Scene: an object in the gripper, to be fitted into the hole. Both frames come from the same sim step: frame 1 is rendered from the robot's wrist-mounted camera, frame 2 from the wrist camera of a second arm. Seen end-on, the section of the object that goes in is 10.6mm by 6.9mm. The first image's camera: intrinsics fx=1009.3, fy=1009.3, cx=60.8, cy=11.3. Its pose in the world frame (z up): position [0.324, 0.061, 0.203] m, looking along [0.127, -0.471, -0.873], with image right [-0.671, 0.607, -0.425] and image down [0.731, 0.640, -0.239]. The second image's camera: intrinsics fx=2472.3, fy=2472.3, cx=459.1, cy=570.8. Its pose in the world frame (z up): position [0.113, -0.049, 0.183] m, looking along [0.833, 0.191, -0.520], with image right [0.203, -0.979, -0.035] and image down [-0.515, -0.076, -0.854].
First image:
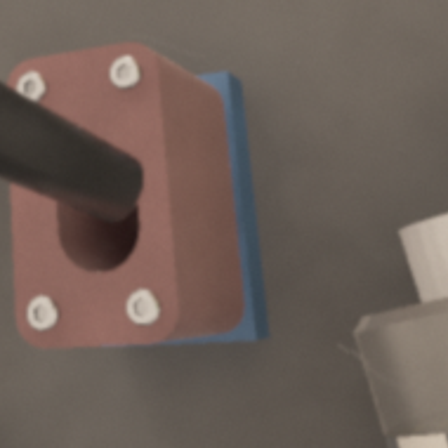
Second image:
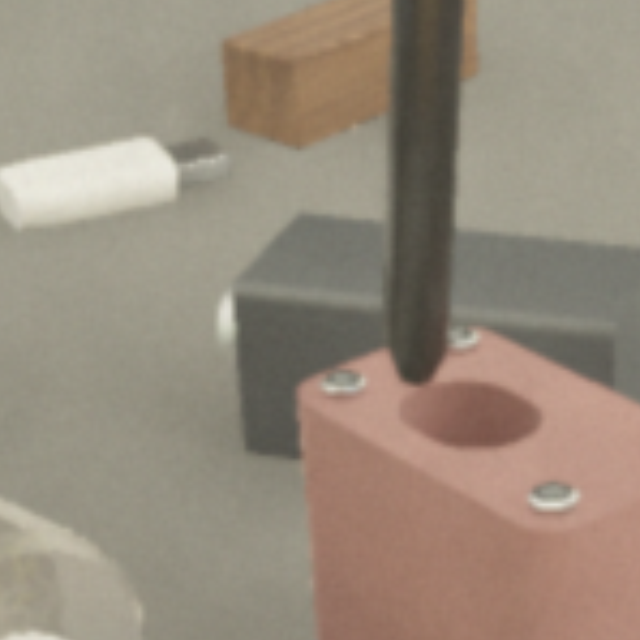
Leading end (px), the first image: [128, 192]
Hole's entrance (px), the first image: [97, 215]
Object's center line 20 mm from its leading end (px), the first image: [72, 165]
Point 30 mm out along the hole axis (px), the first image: [12, 201]
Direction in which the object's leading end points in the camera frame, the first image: [0.44, 0.34, 0.83]
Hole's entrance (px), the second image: [469, 414]
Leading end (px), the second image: [413, 371]
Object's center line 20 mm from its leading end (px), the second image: [419, 213]
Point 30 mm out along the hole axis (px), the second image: [460, 176]
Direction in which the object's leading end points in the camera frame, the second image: [-0.04, 0.81, 0.58]
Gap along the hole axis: 9.6 mm
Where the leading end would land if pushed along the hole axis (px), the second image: [417, 446]
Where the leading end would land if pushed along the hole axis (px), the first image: [150, 197]

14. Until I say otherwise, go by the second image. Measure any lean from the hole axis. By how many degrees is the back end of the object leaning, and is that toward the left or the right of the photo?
4.4°, toward the right.

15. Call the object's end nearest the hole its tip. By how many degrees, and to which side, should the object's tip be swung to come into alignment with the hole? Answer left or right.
4.4 degrees, right

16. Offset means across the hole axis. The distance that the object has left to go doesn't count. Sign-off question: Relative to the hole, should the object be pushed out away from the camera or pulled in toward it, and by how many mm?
Out away from the camera, 7.4 mm

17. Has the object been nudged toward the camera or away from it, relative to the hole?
Toward it

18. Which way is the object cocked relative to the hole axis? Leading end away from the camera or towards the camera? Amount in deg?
4.2° away

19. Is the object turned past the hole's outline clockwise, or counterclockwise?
clockwise

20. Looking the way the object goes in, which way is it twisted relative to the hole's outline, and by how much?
Clockwise, 27.4°

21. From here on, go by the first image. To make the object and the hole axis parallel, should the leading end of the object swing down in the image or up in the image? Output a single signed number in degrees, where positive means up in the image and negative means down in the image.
5.6

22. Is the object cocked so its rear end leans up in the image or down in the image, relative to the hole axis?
Up
